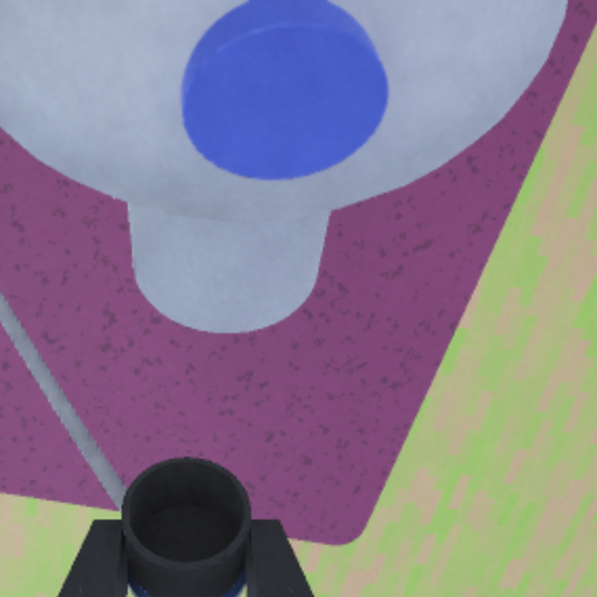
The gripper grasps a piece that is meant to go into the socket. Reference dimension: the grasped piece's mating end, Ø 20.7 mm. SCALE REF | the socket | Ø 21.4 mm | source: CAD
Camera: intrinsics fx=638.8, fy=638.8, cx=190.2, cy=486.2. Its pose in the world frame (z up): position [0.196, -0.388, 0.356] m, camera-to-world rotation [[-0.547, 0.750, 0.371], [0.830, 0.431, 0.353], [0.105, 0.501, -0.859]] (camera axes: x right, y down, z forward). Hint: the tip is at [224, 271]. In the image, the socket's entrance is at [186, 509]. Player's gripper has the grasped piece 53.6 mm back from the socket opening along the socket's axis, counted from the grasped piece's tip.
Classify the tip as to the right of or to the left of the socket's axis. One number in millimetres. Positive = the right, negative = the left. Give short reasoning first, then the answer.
Tip at [224, 271], socket at [186, 509]
Gap along the axis ≈ 53.6 mm
Pushed straight in, it lands at [211, 507]
Its miss has a component of 25.5 px to the right
Scale that way ≈ 5.4 px/mm
Offset = 25.5 / 5.4 = 4.7 mm
Final answer: 4.7
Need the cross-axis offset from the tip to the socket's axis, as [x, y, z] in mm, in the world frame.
[2.8, -3.9, -0.2]
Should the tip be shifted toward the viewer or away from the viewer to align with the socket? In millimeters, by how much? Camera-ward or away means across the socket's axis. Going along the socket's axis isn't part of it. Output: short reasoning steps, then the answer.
Tip at [224, 271], socket at [186, 509]
Gap along the axis ≈ 53.6 mm
Pushed straight in, it lands at [211, 507]
Its miss has a component of 2.4 px away from the viewer
Scale that way ≈ 4.67 px/mm
Offset = 2.4 / 4.67 = 0.5 mm
Final answer: 0.5 mm toward
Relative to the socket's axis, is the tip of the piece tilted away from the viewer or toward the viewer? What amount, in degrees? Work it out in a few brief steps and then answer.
Tip at [224, 271]
20 mm back along its center line: [235, 85]
If it were straight, that would be at [235, 85]
The difference has a component of 0.0 px away from the viewer
At about 5.84 px/mm, that's 0.0 / 5.84 = 0.0 mm
Its rear end leans asin(0.0 / 20) = 0° that way
Final answer: 0°
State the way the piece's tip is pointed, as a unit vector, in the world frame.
[0.71, 0.53, -0.46]
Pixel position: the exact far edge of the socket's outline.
[187, 461]
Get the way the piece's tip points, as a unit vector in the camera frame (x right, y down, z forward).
[0.00, 0.53, 0.85]
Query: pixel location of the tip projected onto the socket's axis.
[183, 273]
